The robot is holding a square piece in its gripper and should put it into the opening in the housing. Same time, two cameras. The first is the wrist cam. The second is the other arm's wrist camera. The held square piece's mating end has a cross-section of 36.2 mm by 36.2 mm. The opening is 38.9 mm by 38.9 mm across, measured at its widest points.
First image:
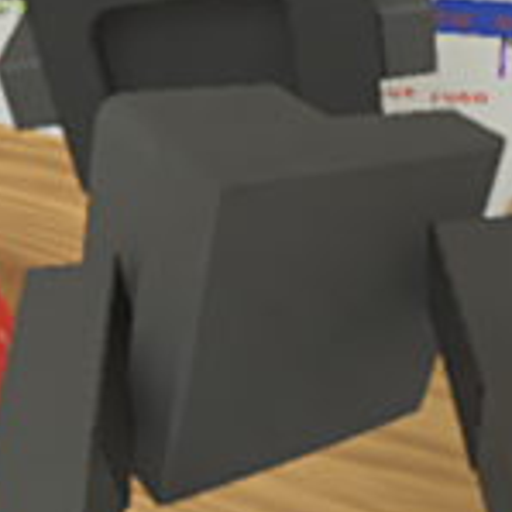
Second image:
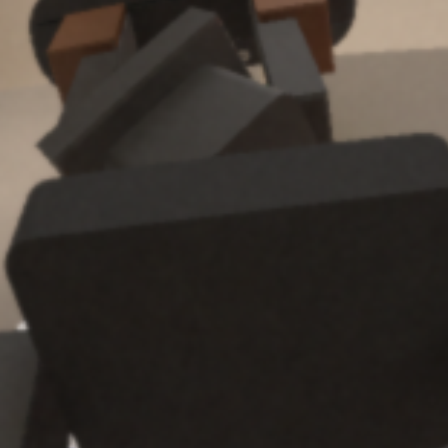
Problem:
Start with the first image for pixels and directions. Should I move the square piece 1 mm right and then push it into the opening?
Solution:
Not yet. Swing the square piece's back end 33° left and 8° away from the camera, pivoting on its leading end. Turn it 22° counterclockwise, as seen from its back end. Then make that move, and push it straight in.
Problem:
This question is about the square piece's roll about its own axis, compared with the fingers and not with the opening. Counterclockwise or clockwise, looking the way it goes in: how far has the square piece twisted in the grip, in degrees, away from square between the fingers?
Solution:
clockwise, 20 degrees
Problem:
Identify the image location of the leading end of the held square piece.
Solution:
[184, 188]
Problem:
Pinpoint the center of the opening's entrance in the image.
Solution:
[201, 87]
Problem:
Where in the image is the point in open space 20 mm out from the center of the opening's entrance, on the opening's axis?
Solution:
[196, 141]
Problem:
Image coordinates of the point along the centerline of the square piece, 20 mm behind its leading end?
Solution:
[251, 247]
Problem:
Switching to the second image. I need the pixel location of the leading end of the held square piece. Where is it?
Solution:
[263, 202]
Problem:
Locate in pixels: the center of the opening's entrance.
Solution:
[271, 313]
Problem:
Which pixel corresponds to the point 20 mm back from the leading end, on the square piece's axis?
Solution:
[211, 172]
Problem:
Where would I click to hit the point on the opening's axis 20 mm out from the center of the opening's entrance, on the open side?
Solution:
[263, 246]
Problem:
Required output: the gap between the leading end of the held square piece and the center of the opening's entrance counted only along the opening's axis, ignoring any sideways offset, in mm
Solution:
35
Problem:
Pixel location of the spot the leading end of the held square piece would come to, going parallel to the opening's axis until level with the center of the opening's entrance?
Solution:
[278, 310]
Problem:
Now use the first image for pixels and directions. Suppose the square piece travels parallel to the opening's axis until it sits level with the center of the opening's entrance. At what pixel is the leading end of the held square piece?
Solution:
[194, 85]
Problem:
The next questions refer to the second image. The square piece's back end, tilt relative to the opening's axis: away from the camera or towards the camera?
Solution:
away
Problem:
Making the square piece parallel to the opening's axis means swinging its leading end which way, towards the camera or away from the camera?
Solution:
away
